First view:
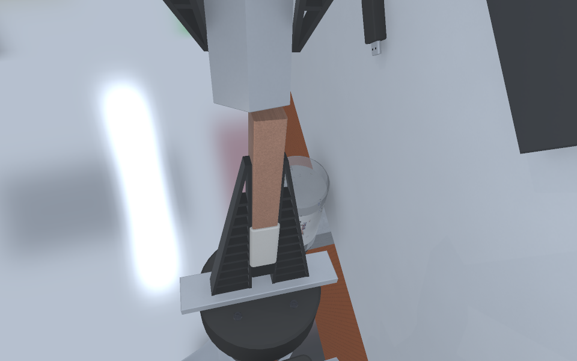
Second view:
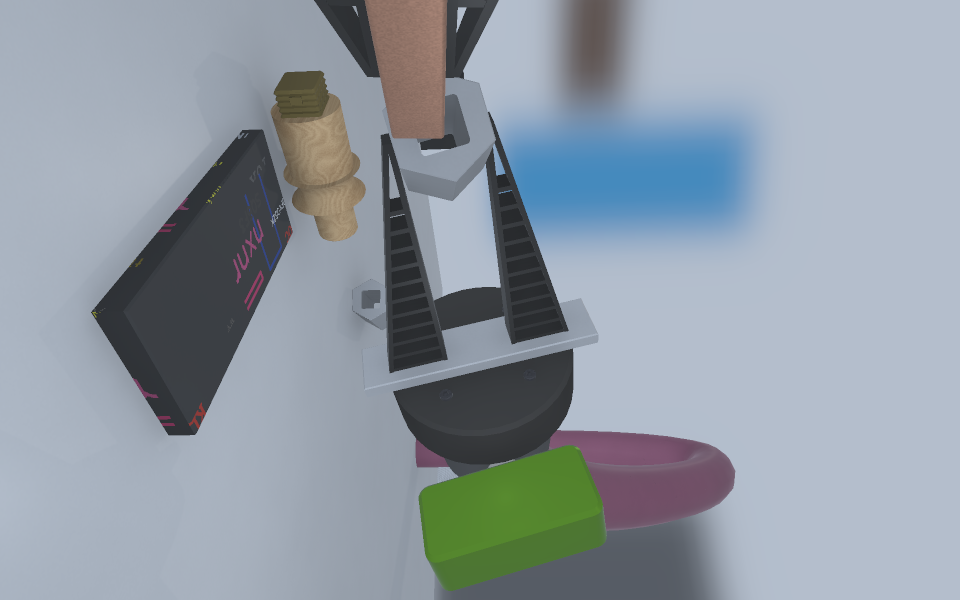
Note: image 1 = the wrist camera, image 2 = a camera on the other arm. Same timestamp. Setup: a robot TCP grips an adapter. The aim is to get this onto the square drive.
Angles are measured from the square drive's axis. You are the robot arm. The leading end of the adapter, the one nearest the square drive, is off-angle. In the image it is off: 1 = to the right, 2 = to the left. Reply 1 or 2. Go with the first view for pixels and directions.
1

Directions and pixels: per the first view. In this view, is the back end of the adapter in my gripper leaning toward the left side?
Yes

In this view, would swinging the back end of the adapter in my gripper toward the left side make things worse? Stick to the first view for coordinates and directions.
Yes

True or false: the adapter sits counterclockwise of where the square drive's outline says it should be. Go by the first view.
False.

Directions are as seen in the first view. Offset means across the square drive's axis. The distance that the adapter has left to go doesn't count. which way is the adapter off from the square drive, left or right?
left

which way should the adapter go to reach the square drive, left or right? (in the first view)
right

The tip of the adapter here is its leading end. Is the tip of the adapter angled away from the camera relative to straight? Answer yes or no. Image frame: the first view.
no

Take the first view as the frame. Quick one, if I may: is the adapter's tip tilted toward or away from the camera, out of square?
Toward

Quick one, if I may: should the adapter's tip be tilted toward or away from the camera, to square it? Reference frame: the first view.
Away

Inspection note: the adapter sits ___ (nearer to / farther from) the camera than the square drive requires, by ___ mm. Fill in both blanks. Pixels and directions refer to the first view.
Nearer to, 1.1 mm

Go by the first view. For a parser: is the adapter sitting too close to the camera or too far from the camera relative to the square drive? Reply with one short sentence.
It is too close to the camera.

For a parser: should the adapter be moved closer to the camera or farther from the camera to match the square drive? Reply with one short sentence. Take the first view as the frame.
It should be moved farther from the camera.
